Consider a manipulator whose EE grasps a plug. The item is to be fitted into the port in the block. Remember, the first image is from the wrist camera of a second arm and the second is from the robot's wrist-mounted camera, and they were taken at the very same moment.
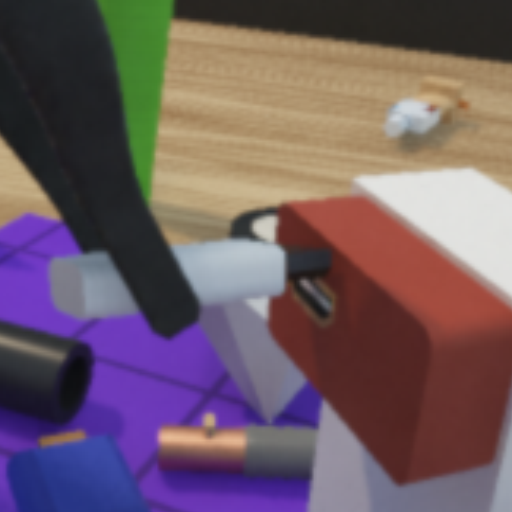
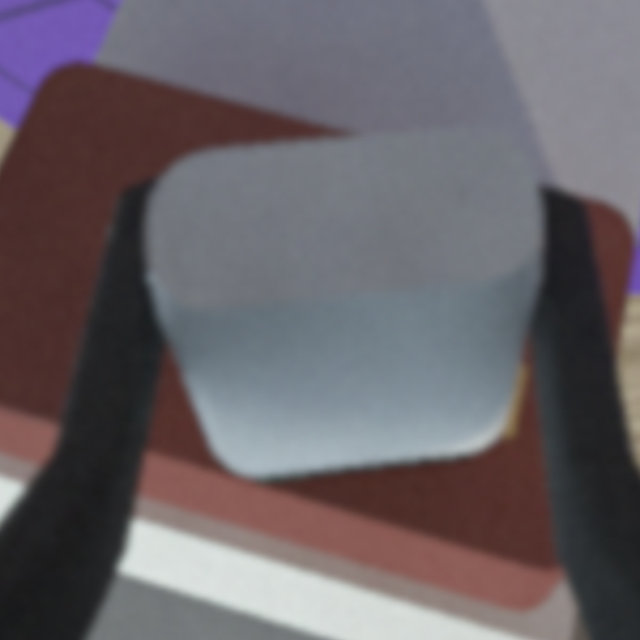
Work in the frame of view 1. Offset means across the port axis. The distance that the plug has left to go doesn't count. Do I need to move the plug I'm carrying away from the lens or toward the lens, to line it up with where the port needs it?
I need to move it away from the lens.
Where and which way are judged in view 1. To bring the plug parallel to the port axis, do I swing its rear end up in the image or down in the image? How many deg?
Down, 0.2°
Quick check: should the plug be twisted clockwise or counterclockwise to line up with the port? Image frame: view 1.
clockwise
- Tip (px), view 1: (310, 260)
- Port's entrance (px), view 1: (309, 292)
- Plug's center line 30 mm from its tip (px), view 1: (129, 280)
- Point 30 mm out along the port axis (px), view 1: (131, 316)
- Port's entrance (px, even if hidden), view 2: (408, 352)
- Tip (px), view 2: (362, 436)
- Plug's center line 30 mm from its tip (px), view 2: (350, 283)
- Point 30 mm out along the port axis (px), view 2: (435, 176)
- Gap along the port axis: 1 mm
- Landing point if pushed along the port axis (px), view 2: (361, 442)
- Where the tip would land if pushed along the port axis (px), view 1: (318, 259)
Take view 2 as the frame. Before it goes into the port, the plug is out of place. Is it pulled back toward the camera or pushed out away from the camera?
Pulled back
